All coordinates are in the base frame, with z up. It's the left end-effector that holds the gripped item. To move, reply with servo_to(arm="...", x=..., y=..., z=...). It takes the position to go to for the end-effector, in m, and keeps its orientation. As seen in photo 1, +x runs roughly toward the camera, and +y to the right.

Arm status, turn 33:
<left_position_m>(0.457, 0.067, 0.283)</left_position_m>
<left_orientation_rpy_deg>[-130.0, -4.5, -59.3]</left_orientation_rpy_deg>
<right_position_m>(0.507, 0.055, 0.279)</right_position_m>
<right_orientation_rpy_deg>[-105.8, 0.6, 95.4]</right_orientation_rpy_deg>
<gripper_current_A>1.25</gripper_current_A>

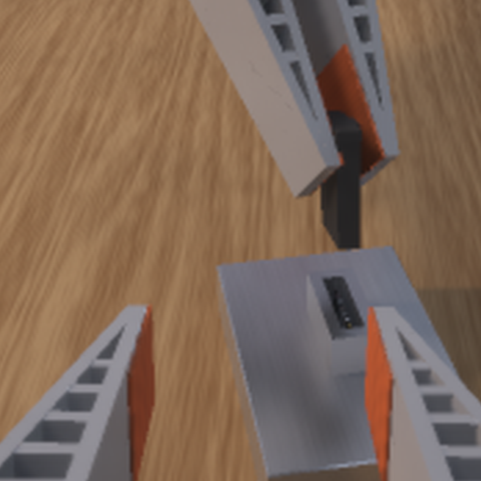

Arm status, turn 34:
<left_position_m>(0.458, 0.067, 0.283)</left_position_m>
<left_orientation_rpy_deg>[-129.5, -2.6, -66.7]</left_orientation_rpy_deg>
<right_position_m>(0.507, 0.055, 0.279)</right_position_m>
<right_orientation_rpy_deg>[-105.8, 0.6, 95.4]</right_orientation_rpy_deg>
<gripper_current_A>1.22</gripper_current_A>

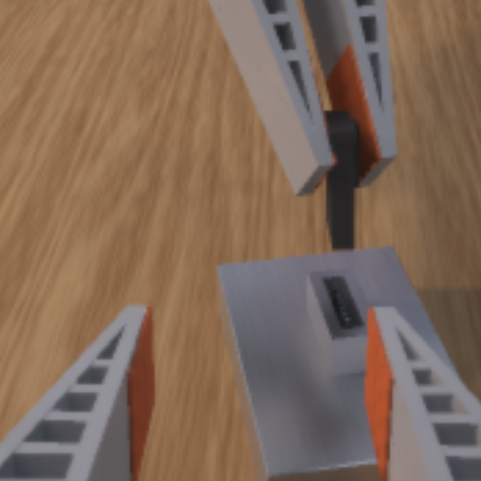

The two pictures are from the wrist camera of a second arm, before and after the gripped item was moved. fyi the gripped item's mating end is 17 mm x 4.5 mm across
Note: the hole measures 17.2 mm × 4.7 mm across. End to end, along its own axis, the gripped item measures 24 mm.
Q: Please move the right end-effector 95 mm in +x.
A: servo_to(arm="right", x=0.602, y=0.055, z=0.279)
